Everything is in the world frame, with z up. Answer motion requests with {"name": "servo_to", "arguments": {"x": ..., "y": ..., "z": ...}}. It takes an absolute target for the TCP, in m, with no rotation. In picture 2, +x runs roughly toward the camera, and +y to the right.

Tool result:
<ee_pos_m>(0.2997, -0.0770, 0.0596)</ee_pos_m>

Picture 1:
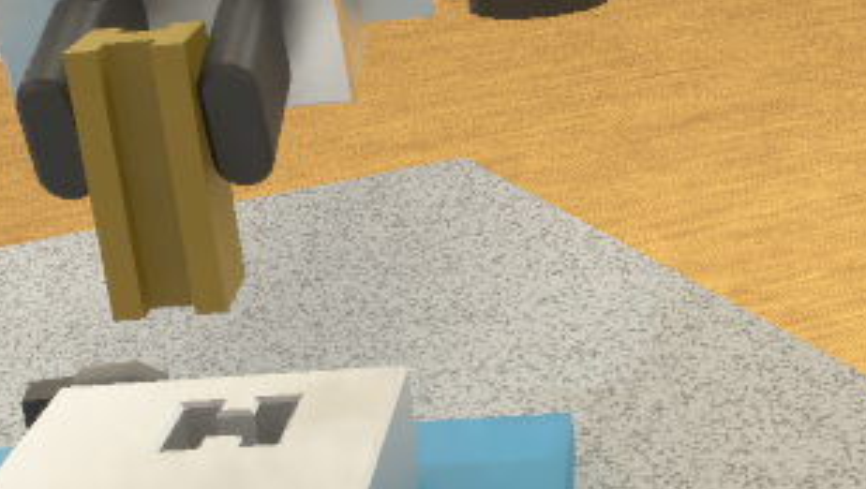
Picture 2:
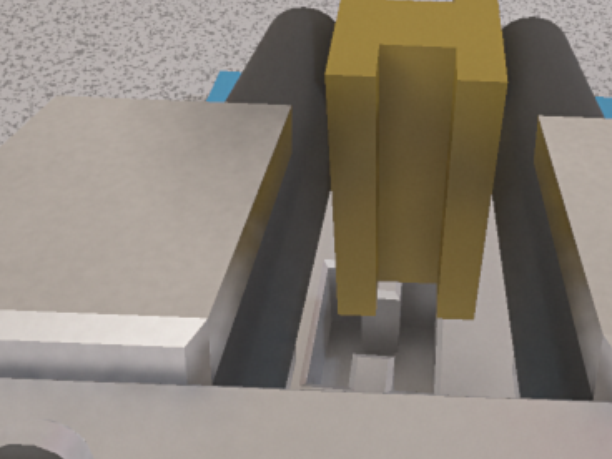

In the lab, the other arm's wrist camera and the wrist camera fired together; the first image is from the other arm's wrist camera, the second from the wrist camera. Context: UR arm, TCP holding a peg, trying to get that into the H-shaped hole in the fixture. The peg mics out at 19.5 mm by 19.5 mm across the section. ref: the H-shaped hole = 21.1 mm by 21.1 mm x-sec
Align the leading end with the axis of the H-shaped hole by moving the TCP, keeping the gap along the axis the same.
{"name": "servo_to", "arguments": {"x": 0.2976, "y": -0.0821, "z": 0.0596}}
